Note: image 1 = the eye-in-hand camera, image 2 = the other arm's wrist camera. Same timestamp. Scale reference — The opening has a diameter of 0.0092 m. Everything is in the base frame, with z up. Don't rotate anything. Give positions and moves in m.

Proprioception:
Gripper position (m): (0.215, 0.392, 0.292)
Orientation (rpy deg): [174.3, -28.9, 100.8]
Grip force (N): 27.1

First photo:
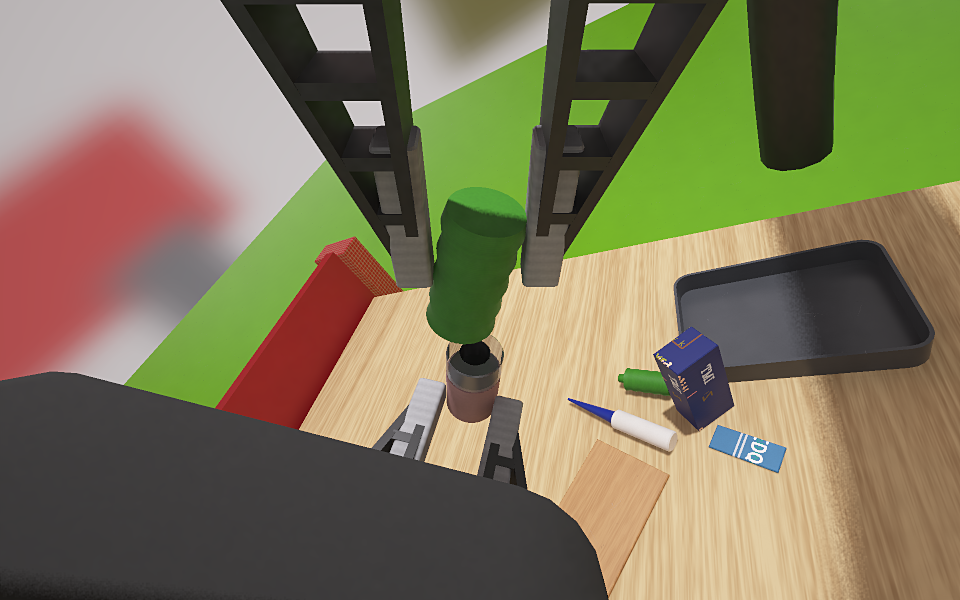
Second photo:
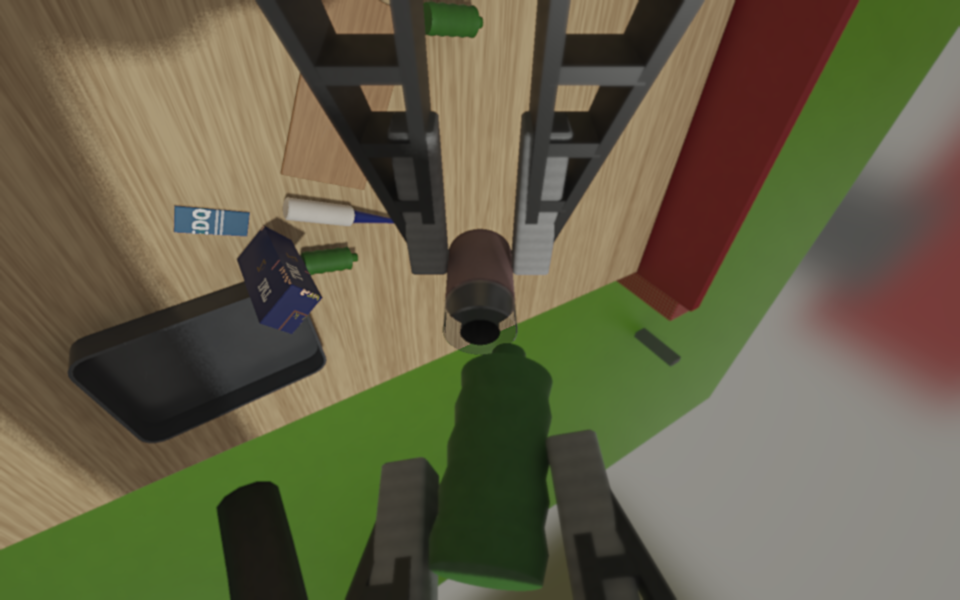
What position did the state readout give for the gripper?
(0.215, 0.392, 0.292)
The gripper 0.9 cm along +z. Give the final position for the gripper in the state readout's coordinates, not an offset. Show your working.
Now at (0.215, 0.392, 0.292)
Move by (0.000, 0.000, 0.009)
x: 0.215 + 0.000 = 0.215
y: 0.392 + 0.000 = 0.392
z: 0.292 + 0.009 = 0.301
So: (0.215, 0.392, 0.301)
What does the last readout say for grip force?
27.1 N
